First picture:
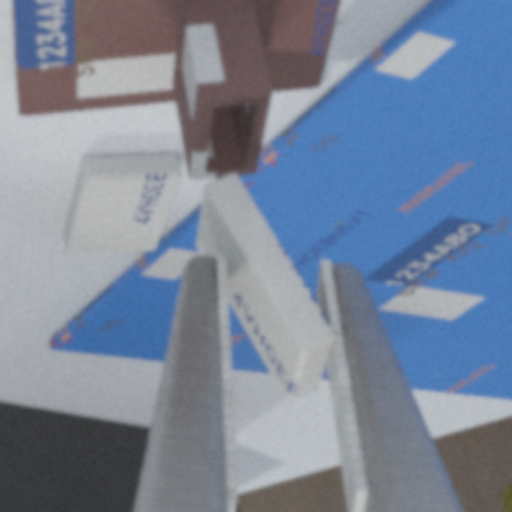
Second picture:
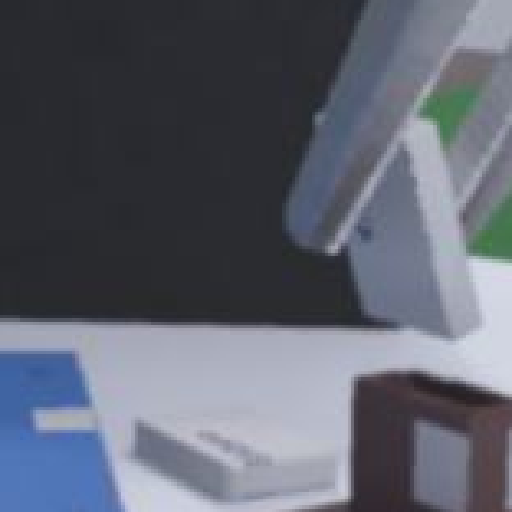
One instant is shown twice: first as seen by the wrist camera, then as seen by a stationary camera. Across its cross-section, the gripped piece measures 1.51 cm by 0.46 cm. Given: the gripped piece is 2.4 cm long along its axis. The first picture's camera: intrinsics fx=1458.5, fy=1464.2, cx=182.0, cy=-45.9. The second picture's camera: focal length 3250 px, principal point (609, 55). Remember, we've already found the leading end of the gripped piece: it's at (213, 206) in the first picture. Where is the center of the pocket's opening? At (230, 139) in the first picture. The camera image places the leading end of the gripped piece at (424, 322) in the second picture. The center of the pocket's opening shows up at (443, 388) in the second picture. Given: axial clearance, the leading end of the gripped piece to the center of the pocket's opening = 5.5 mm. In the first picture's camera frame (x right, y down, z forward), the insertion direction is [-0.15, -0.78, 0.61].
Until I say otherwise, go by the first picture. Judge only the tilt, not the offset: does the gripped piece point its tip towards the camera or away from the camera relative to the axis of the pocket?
towards
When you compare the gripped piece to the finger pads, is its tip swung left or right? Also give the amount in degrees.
left, 30 degrees
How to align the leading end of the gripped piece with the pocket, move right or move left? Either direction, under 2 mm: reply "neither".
right
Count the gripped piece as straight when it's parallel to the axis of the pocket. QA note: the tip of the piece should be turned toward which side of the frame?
Right
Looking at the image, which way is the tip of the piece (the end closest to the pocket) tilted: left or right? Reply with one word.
left
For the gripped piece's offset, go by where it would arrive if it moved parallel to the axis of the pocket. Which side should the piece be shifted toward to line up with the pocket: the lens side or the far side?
the lens side
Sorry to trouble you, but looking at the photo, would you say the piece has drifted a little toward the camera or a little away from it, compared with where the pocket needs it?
away
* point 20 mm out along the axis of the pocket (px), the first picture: (259, 285)
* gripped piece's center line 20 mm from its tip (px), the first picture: (293, 340)
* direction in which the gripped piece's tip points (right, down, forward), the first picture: [-0.47, -0.70, 0.53]
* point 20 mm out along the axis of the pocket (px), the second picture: (450, 202)
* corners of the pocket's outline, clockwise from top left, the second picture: (376, 376), (415, 370), (511, 401), (472, 407)
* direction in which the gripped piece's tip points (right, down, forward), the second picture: [0.20, 0.91, 0.36]
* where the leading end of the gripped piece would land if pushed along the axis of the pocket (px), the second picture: (422, 372)
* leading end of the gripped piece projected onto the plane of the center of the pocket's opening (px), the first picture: (206, 168)
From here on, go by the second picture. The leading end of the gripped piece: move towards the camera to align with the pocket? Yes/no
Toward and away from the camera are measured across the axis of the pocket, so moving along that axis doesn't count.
yes
